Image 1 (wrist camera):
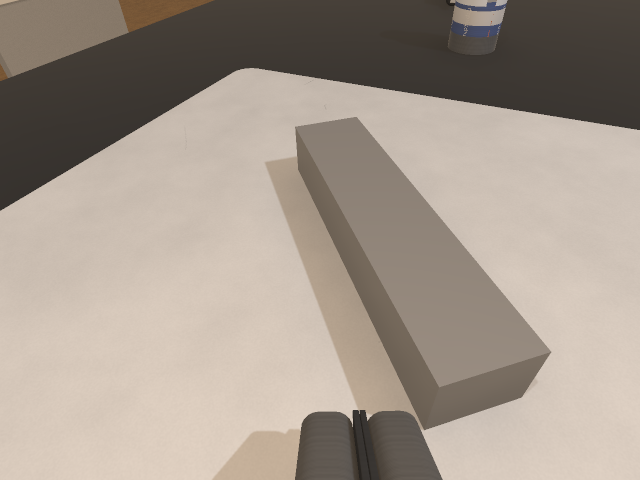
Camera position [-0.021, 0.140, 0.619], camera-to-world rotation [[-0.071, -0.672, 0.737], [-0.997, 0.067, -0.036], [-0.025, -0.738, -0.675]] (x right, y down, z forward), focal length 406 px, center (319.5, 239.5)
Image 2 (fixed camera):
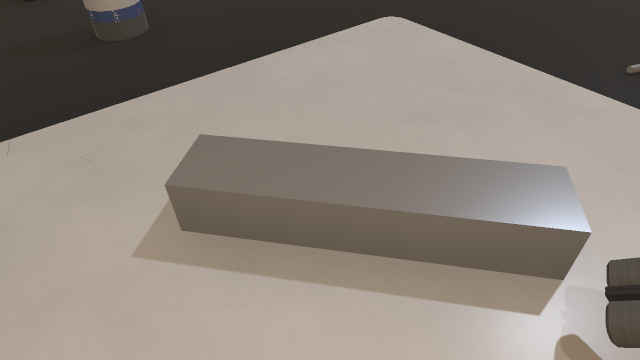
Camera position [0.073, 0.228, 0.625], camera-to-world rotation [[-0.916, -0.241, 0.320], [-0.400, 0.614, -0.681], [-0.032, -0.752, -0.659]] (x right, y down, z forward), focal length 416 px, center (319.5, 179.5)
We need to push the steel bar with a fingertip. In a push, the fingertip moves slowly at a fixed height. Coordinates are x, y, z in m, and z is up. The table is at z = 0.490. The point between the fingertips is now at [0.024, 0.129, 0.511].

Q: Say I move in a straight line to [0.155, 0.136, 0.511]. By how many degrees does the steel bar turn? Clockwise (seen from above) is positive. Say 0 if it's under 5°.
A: 0
